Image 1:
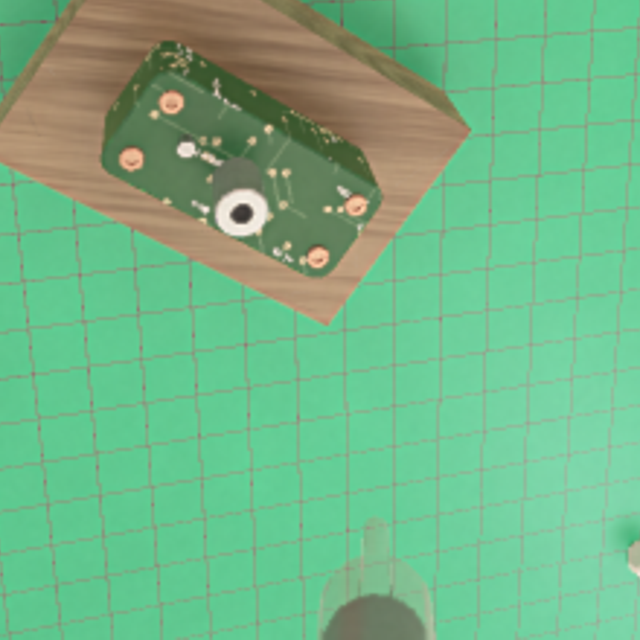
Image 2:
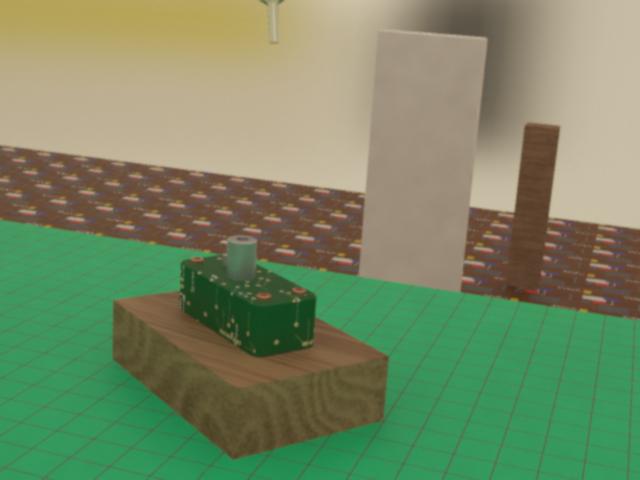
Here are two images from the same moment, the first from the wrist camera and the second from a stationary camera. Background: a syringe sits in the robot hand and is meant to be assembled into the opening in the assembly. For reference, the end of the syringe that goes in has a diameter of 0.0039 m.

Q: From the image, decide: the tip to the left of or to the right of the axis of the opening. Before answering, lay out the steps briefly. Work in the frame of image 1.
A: Tip at (375, 528), opening at (242, 214)
Gap along the axis ≈ 67.6 mm
Pushed straight in, it lands at (301, 245)
Its miss has a component of 51.5 px to the right
Scale that way ≈ 5.27 px/mm
Offset = 51.5 / 5.27 = 9.8 mm
Final answer: right

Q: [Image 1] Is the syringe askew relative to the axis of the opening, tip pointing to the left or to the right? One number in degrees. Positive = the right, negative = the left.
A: 9

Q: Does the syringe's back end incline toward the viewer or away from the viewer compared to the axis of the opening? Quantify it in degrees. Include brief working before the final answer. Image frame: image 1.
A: If it were straight, the syringe would be seen about 47° from end-on
It's seen about 31° from end-on
Its back end leans 47 - 31 = 16° toward the viewer, so its tip points away from the viewer
Final answer: 16° toward

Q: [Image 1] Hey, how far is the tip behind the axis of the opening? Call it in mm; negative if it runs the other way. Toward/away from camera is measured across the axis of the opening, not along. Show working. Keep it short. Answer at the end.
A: Image 1: tip at (375, 528), opening at (242, 214)
Image 2: tip at (274, 42), opening at (242, 238)
Let g be the gap along the axis, d the offset away from image 1's camera, and s the offset to the right in image 1
s ≈ 9.8 mm
In image 1 it looks 42.2 mm out along the axis: 0.51 g + 0.86 d - 0.04 s = 42.2
In image 2 it looks 62.2 mm out along the axis: 0.97 g - 0.25 d - 0.06 s = 62.2
Solving: g = 67.2 mm, d = 9.7 mm
Final answer: 9.7

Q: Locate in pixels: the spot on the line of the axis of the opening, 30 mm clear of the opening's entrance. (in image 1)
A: (257, 309)

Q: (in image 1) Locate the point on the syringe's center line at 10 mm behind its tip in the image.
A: (375, 579)

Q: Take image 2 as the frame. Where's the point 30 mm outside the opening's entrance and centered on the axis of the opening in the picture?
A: (246, 152)

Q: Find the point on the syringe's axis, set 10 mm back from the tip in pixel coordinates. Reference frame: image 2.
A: (273, 11)

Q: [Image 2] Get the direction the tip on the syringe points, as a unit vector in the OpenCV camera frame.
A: [0.05, 1.00, -0.06]

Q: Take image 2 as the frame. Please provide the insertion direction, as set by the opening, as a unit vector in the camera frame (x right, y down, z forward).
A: [-0.06, 0.96, 0.26]

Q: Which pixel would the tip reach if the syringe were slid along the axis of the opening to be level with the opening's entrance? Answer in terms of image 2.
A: (263, 249)
